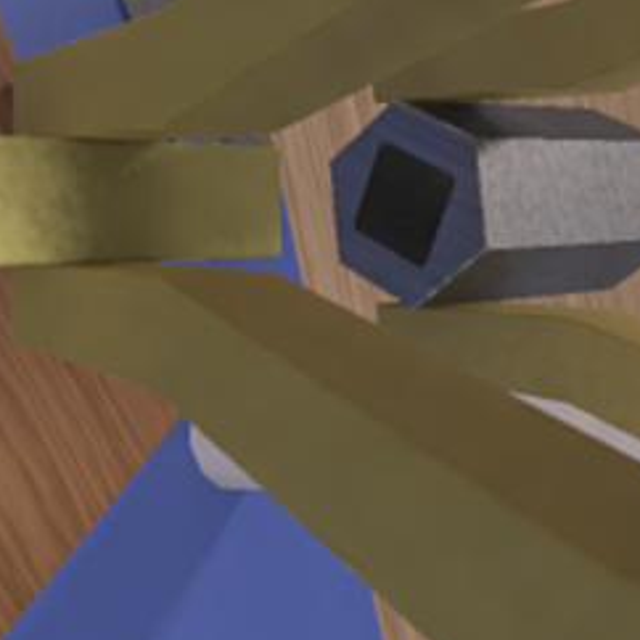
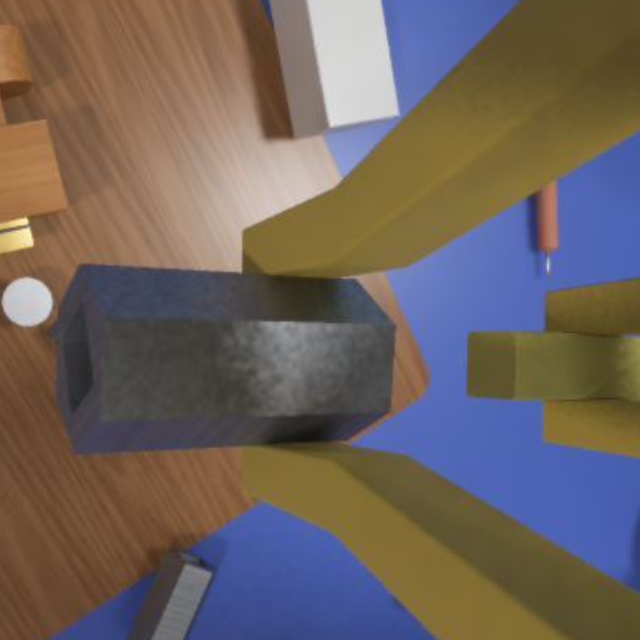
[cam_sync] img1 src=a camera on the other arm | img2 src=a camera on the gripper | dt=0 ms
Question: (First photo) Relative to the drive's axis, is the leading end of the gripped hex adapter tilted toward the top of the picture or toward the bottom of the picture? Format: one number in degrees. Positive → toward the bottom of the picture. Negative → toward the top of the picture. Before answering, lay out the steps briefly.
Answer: Leading end at [402, 203]
30 mm back along its center line: [534, 200]
If it were straight, that would be at [539, 204]
The difference has a component of 4.2 px toward the top of the picture
At about 6.9 px/mm, that's 4.2 / 6.9 = 0.6 mm
Its tail end leans asin(0.6 / 30) = 1° that way, so its leading end points toward the bottom of the picture
Answer: 1
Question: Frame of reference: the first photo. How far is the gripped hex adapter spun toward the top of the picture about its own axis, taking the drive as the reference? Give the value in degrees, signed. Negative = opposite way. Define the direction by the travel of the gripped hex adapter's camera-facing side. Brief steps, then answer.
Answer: Across its leading end, its midline runs from [373, 285] to [432, 117]
Matched to the drive, that would run from [403, 295] to [401, 111]
So it's rolled about 24° toward the bottom of the picture
Answer: -24
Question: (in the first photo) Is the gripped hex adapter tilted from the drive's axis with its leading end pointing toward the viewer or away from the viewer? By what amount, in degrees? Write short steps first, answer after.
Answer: Leading end at [402, 203]
30 mm back along its center line: [534, 200]
If it were straight, that would be at [539, 204]
The difference has a component of 5.4 px away from the viewer
At about 5.98 px/mm, that's 5.4 / 5.98 = 0.9 mm
Its tail end leans asin(0.9 / 30) = 2° that way, so its leading end points toward the viewer
Answer: 2° toward
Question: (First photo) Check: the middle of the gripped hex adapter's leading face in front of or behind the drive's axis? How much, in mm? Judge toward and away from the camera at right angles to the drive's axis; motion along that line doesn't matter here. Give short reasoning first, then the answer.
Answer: The first photo: leading end at [402, 203], drive at [241, 202]
The second photo: leading end at [352, 360], drive at [490, 364]
Let g be the gap along the axis, d the offset away from the first photo's camera, and s the offset downward in the first photo
s ≈ 0.0 mm
In the first photo it looks 21.0 mm out along the axis: 0.73 g - 0.69 d = 21.0
In the second photo it looks 22.9 mm out along the axis: 0.72 g + 0.69 d + 0.01 s = 22.9
Solving: g = 30.3 mm, d = 1.6 mm
Answer: 1.6 mm behind
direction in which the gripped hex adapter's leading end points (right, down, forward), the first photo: [-0.78, 0.01, -0.62]
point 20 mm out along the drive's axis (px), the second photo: [406, 362]
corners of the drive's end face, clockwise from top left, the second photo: [467, 331], [516, 329], [514, 399], [466, 397]
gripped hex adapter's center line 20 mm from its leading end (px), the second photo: [248, 360]
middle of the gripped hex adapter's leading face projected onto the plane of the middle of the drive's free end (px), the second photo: [484, 364]
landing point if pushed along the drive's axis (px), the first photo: [232, 202]
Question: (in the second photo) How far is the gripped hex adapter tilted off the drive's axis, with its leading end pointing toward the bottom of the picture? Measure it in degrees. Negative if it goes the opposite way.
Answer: -1
